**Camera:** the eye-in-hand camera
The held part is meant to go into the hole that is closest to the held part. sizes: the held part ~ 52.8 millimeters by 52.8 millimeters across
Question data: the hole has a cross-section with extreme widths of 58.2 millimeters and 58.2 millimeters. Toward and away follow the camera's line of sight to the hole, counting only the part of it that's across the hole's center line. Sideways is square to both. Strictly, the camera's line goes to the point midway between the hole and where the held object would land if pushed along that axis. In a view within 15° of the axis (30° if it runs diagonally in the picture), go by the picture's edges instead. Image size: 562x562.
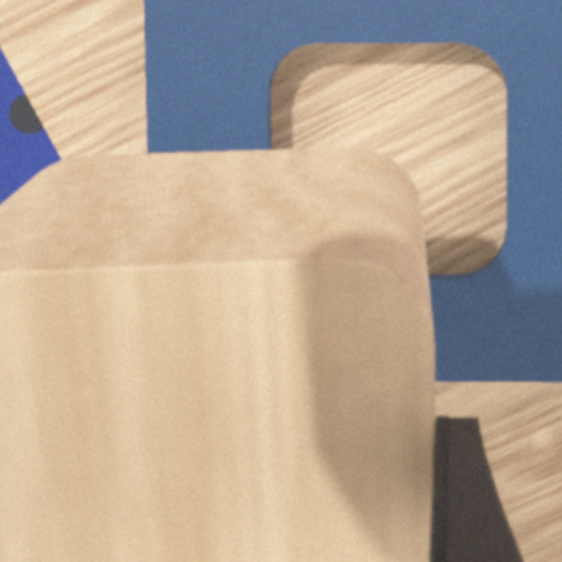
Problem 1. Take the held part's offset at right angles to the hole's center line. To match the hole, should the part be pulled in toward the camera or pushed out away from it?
Pulled in
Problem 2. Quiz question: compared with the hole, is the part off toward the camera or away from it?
Away from it
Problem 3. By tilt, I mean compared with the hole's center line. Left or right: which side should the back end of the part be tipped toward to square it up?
Left
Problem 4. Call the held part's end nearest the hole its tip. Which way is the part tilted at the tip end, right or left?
Left
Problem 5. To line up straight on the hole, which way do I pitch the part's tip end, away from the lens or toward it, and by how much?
Away from the lens, 6°
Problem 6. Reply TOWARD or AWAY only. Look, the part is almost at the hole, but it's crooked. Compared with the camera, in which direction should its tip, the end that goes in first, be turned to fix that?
AWAY
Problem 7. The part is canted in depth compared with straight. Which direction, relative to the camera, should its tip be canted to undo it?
Away from the camera
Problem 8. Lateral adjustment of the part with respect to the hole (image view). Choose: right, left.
Right
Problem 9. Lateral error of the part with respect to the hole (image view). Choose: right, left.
Left
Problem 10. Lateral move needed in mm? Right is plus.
10.1 mm
